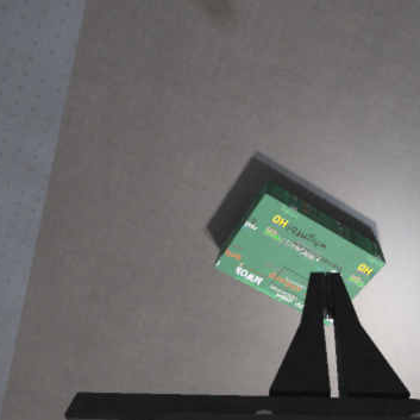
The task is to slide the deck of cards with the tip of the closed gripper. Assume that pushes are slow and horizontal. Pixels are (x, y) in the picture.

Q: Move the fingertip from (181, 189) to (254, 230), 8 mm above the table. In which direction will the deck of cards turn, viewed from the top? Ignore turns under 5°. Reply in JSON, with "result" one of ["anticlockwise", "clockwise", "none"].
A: {"result": "none"}
